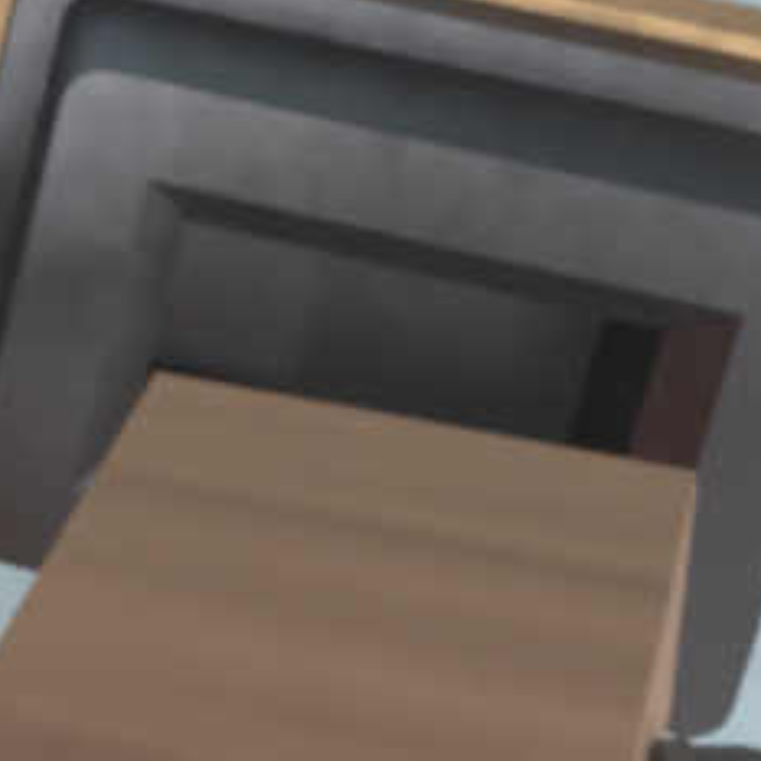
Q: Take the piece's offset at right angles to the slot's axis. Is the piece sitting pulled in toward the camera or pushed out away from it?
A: Pulled in toward the camera, 1.3 mm.
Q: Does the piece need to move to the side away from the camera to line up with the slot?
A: Yes
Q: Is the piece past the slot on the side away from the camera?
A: No
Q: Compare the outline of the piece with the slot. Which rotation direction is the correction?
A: Clockwise
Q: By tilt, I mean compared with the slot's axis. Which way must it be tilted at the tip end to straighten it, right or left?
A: left
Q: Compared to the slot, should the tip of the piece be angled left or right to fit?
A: Left.
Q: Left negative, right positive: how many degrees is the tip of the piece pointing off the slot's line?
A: 15°
